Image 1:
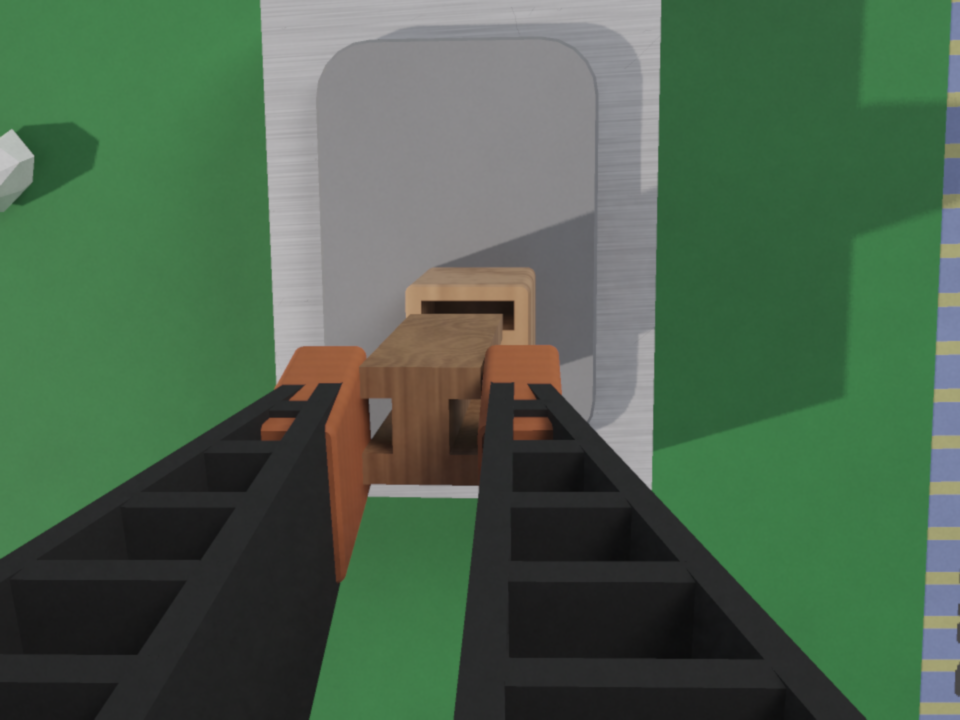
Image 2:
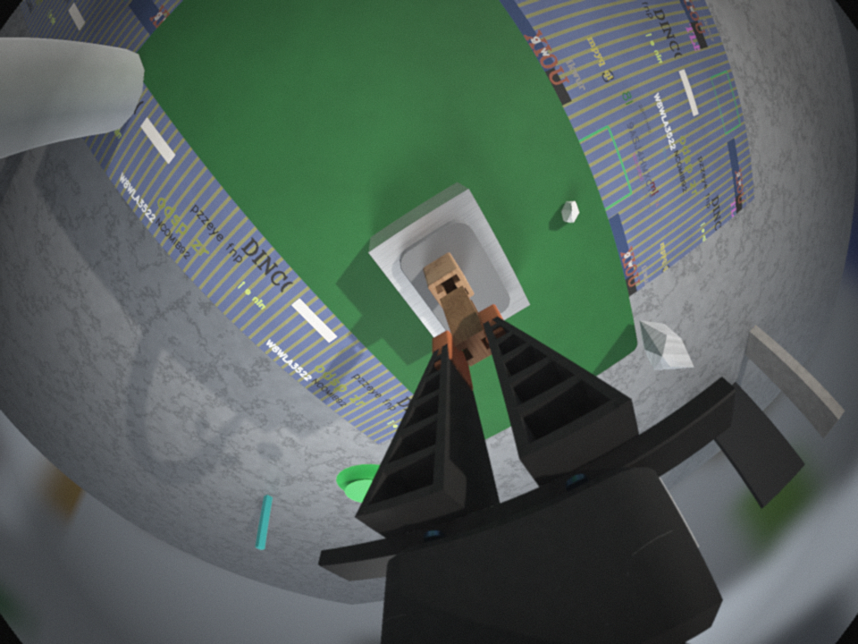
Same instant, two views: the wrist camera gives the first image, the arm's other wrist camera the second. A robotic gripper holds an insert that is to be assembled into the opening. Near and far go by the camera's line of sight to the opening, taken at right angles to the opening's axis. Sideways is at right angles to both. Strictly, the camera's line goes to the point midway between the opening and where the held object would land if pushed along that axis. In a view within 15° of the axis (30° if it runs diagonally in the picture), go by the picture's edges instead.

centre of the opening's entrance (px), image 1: (467, 346)
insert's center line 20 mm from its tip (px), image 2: (465, 320)
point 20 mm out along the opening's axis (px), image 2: (458, 306)
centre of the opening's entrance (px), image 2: (451, 290)
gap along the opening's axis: 14.3 mm
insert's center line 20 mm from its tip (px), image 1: (443, 385)
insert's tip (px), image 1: (456, 359)
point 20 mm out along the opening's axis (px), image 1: (456, 368)
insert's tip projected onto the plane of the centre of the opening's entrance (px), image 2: (452, 290)
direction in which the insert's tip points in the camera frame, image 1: [0.08, -0.18, 0.98]
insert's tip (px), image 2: (457, 301)
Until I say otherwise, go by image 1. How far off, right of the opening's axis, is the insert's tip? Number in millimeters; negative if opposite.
-0.6
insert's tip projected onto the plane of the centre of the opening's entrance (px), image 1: (464, 344)
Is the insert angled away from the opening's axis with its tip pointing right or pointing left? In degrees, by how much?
0 degrees
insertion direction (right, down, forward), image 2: [-0.13, -0.52, 0.84]
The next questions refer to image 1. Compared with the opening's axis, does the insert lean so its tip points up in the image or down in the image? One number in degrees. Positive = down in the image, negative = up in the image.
0
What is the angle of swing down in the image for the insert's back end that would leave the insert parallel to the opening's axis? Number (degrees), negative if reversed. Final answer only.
0
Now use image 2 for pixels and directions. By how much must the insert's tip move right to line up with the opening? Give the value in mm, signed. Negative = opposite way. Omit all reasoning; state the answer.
-0.6
